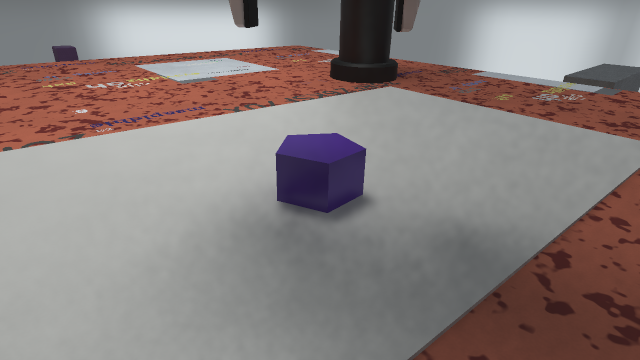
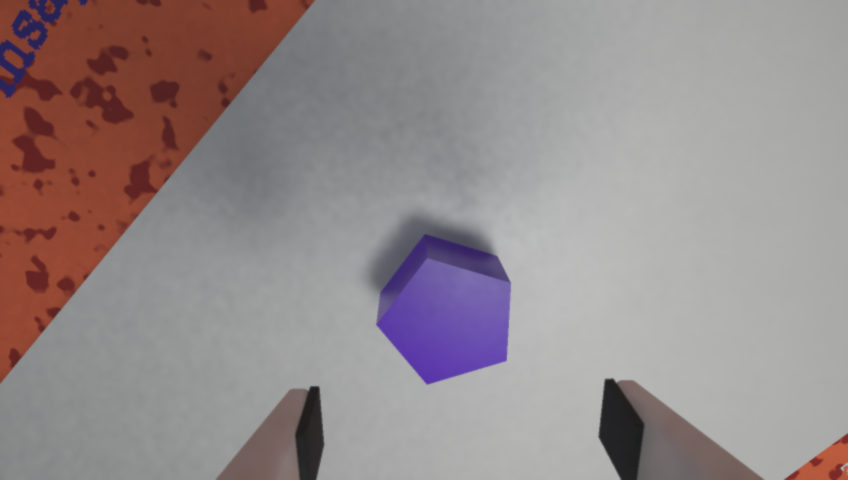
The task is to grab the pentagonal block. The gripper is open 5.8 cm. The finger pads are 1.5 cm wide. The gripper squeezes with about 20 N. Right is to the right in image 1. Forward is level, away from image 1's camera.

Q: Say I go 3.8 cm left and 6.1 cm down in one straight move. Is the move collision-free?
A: No
